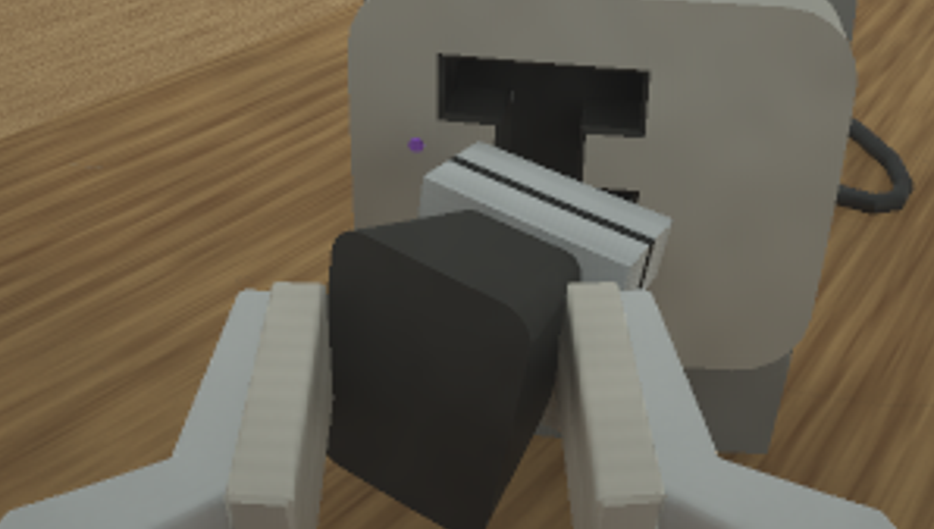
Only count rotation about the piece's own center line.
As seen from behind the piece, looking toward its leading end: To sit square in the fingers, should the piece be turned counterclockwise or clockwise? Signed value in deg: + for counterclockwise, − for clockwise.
9
